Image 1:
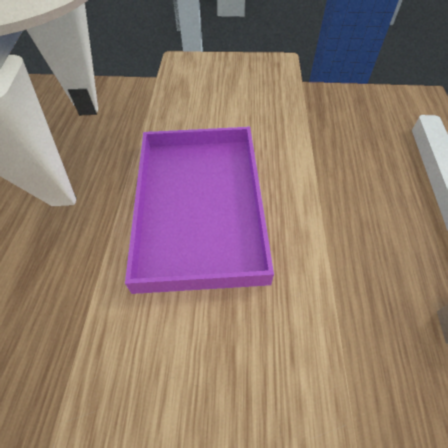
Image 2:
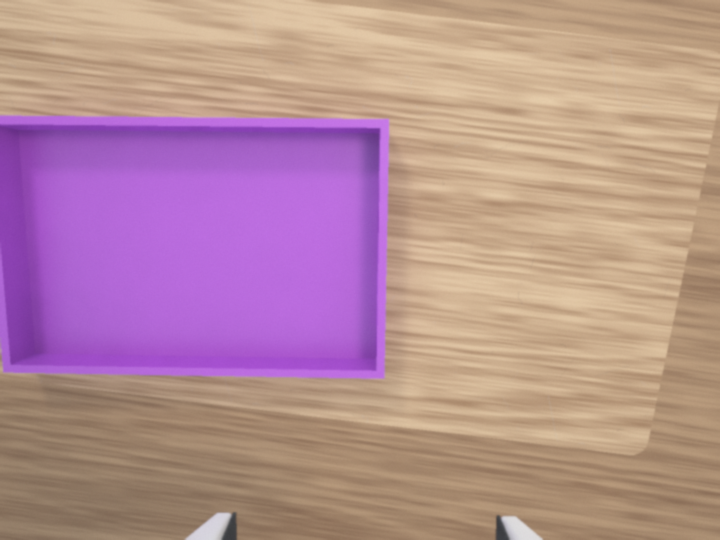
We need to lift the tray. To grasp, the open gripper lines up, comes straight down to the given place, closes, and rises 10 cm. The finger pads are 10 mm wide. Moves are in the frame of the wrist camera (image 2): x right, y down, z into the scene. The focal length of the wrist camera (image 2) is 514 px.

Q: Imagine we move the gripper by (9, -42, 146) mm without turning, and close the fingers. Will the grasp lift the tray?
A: Yes
